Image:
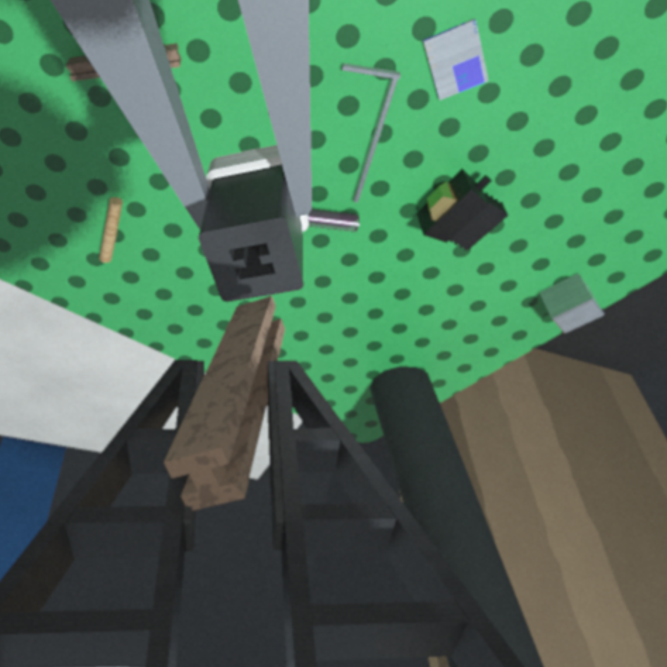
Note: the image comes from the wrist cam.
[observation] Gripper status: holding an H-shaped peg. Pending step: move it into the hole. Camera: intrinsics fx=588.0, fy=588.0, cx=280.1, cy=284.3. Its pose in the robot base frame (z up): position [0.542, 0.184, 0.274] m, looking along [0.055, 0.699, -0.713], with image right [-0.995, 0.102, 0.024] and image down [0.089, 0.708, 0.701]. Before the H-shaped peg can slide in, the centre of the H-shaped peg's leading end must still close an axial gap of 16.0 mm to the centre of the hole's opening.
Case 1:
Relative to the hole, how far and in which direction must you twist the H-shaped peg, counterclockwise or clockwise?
Twist it 9° clockwise.
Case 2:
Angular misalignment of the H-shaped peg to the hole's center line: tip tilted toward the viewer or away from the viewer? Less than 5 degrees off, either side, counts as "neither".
away
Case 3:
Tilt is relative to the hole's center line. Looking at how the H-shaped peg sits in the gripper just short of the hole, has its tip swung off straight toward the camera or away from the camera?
Its tip has swung 17° away from the camera.
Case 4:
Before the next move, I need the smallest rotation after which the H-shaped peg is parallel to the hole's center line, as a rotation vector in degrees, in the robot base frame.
[-18, -3, 0]
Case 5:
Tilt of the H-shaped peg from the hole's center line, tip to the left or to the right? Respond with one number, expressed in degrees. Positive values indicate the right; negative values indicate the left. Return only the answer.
7
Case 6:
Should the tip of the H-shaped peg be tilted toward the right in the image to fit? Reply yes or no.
no
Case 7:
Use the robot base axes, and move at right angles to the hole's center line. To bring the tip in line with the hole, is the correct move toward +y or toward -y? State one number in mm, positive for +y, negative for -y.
-3
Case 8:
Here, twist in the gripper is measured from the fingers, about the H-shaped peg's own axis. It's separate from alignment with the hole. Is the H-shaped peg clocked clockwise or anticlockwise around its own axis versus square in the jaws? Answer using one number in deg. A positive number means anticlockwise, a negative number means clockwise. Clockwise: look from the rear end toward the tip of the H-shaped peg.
23
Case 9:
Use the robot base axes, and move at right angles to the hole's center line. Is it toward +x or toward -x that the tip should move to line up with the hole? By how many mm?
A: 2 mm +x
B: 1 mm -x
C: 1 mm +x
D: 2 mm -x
A
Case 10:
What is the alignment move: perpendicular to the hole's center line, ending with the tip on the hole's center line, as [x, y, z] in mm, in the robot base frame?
[2.4, -2.9, -0.4]
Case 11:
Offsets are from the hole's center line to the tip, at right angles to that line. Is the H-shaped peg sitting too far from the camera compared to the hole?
Yes
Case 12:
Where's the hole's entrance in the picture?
(252, 262)
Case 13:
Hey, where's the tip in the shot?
(260, 317)
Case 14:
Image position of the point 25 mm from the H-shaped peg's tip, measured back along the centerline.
(240, 376)
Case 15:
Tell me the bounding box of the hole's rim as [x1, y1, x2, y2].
[230, 244, 273, 279]
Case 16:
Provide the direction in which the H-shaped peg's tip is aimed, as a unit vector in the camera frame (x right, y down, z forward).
[0.11, -0.35, 0.93]
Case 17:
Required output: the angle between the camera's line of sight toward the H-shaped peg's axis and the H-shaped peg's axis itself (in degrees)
25
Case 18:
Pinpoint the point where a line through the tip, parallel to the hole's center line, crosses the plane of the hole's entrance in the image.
(264, 272)
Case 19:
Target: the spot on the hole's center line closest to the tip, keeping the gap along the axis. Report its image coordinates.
(247, 307)
